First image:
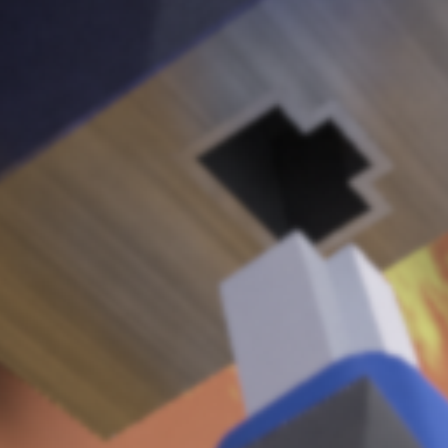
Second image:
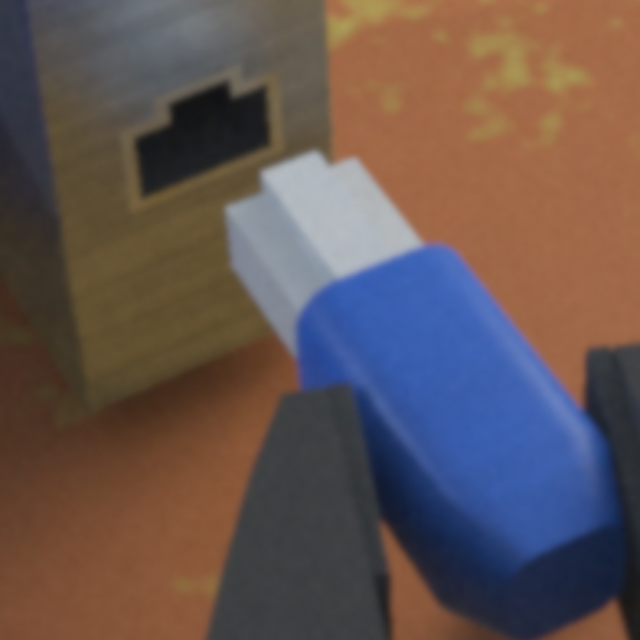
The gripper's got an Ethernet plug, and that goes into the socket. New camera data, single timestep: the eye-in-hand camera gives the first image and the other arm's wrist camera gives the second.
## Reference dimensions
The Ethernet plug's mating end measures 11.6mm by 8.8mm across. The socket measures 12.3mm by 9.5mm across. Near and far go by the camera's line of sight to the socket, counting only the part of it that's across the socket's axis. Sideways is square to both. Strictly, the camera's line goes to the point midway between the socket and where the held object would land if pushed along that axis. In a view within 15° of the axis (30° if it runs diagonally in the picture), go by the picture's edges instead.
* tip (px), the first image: (306, 305)
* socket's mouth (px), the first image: (286, 183)
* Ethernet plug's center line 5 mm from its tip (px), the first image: (318, 350)
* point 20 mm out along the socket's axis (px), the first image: (328, 375)
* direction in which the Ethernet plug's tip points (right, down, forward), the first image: [-0.20, -0.65, 0.74]
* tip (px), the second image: (292, 210)
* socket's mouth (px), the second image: (203, 141)
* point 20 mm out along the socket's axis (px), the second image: (320, 299)
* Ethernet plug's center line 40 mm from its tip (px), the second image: (543, 553)
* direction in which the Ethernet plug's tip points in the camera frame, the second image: [-0.44, -0.56, 0.70]
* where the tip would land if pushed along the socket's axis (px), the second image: (242, 144)
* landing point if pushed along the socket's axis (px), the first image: (289, 227)
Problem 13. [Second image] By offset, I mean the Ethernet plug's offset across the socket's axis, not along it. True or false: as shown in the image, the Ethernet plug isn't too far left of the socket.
True
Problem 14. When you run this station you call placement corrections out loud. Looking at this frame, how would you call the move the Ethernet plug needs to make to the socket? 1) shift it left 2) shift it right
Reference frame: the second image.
1
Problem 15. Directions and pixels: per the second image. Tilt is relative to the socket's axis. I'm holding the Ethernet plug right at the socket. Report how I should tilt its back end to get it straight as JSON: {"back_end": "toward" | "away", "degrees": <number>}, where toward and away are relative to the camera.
{"back_end": "away", "degrees": 4}
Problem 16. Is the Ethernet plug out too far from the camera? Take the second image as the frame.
Yes
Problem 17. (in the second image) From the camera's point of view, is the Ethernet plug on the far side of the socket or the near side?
The far side
